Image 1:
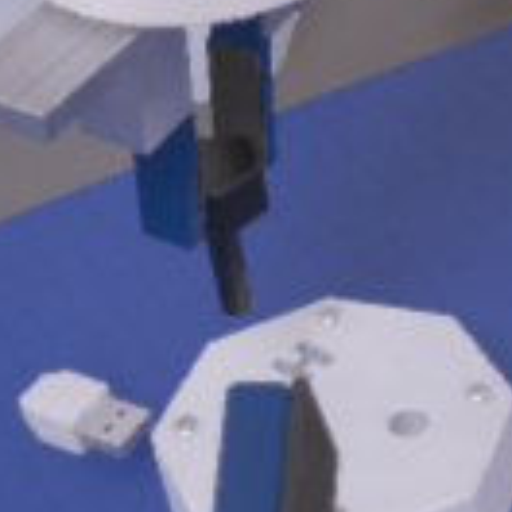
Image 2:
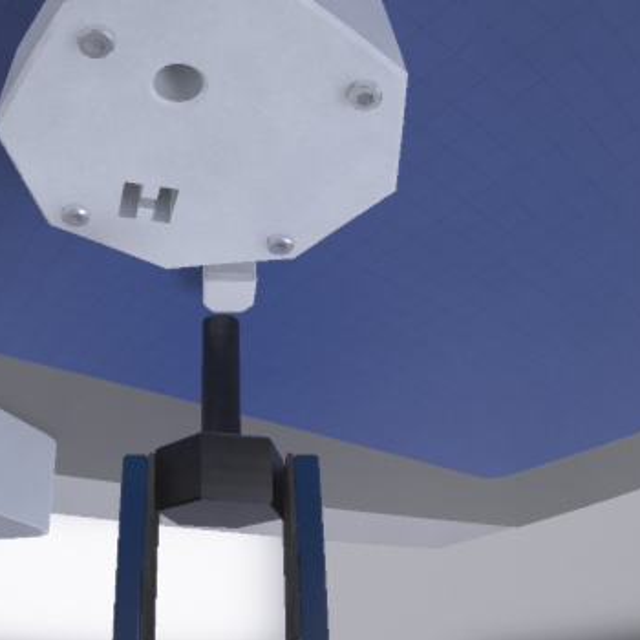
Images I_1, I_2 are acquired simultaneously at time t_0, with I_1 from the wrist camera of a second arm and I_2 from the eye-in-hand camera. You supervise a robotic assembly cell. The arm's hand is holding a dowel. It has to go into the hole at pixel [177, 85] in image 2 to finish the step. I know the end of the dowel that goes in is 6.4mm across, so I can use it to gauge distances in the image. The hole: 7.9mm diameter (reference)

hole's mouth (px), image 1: [408, 420]
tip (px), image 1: [237, 305]
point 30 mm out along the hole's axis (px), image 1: [391, 304]
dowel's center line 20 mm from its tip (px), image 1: [219, 223]
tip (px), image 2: [220, 323]
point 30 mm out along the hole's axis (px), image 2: [169, 229]
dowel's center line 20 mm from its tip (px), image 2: [220, 432]
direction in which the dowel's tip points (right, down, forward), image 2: [0.01, -0.94, 0.34]
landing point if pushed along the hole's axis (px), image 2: [220, 211]
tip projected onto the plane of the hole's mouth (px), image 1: [258, 401]
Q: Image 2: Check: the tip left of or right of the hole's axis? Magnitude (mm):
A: 7.7 mm right
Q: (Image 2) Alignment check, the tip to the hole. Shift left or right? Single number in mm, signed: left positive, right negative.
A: +7.7
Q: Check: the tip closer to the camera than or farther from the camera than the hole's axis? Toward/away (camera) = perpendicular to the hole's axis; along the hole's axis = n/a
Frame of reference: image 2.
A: farther
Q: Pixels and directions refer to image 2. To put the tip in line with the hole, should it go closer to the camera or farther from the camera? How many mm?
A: 30.8 mm closer
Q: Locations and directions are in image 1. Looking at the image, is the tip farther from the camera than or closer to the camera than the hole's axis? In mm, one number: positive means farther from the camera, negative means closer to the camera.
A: +13.3
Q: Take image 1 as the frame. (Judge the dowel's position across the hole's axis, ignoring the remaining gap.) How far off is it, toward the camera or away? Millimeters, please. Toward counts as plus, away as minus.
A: -13.3 mm
